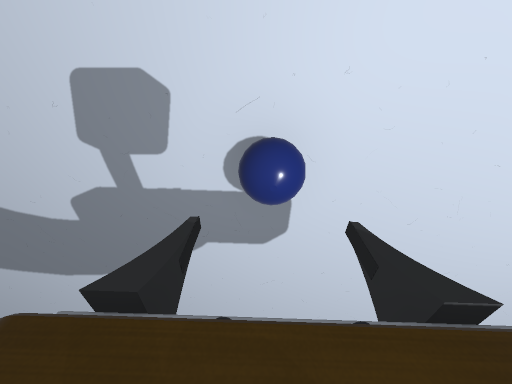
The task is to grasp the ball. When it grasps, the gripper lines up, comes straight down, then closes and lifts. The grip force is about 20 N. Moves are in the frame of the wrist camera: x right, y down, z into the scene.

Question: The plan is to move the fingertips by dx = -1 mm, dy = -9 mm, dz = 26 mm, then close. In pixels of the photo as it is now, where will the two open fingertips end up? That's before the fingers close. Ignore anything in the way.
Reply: (210, 202) and (327, 205)

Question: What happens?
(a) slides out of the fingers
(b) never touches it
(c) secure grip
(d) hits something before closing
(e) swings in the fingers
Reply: a

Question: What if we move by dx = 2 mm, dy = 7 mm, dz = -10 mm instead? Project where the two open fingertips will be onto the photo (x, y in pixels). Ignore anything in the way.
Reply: (197, 239) and (360, 244)

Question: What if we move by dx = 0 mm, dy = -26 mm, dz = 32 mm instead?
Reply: (213, 177) and (325, 181)

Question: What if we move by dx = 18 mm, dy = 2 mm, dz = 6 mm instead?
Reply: (234, 223) and (373, 227)

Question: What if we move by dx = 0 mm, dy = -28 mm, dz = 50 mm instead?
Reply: (218, 177) and (317, 180)
